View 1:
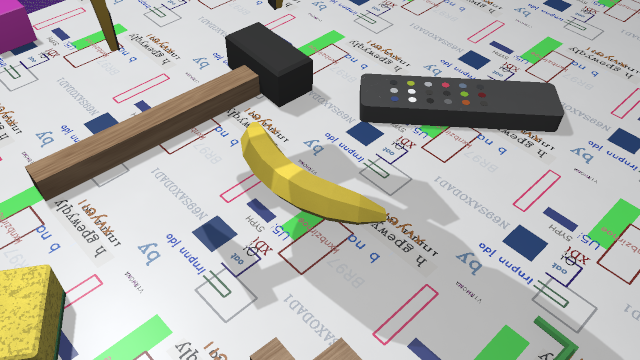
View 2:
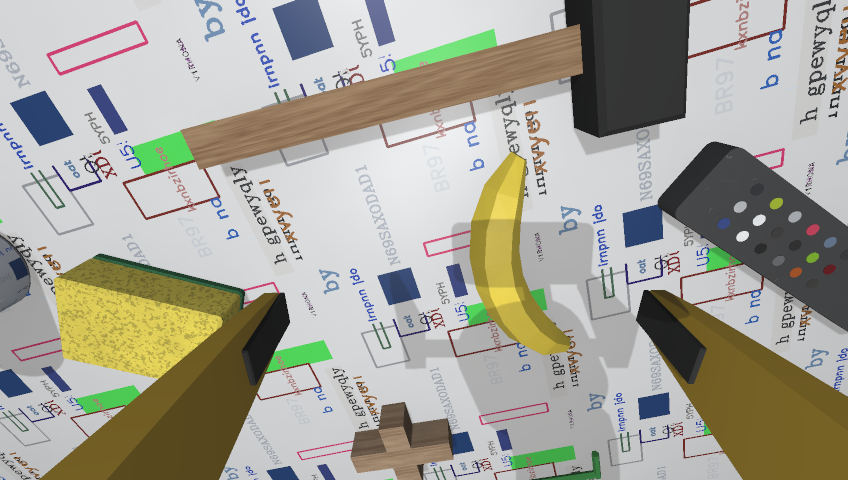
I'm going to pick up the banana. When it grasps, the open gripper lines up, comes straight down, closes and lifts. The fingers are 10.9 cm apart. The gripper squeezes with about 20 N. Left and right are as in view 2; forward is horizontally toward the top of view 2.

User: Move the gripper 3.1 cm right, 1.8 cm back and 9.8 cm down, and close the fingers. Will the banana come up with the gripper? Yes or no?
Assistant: No
